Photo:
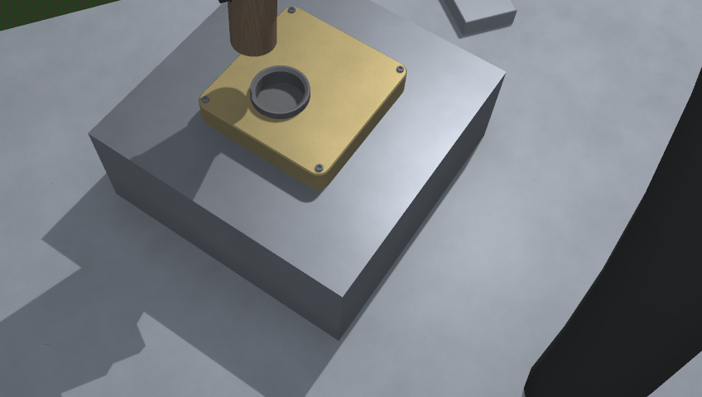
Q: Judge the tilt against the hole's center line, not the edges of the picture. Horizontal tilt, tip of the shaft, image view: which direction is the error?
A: Left

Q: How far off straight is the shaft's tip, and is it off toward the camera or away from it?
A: 4°, toward the camera

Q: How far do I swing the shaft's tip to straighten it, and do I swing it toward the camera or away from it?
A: 4°, away from the camera

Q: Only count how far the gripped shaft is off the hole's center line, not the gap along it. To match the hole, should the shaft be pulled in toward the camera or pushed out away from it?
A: Pulled in

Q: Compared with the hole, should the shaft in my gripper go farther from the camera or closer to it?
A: It should go closer to the camera.

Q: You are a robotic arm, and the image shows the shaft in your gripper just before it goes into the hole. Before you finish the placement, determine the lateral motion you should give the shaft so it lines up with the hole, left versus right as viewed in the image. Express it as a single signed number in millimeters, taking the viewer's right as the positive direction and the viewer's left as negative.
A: +13.4 mm

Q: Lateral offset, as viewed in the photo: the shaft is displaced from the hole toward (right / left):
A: Left
